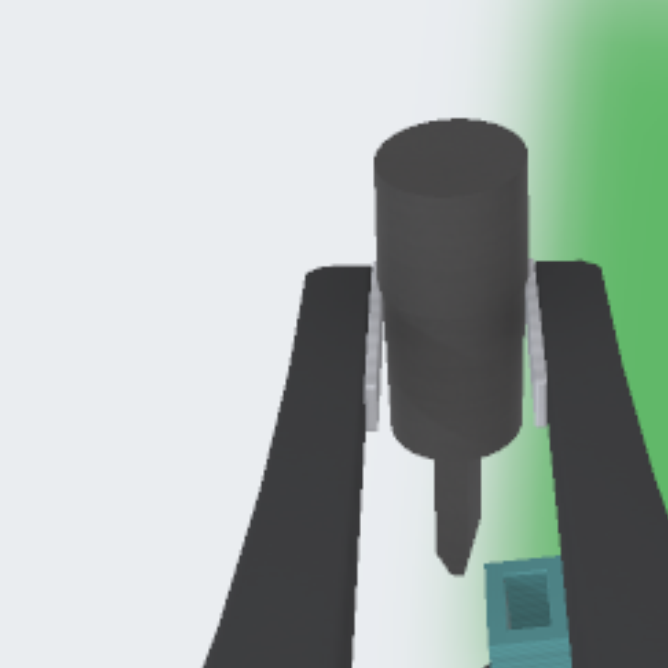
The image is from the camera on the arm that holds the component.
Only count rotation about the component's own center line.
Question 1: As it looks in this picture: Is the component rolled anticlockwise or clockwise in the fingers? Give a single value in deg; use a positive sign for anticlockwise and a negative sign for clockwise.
-12
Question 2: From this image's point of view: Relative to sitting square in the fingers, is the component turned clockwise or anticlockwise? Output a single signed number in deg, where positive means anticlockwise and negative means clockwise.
-12
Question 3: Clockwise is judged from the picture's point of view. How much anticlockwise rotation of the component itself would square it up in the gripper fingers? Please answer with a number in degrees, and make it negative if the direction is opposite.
12
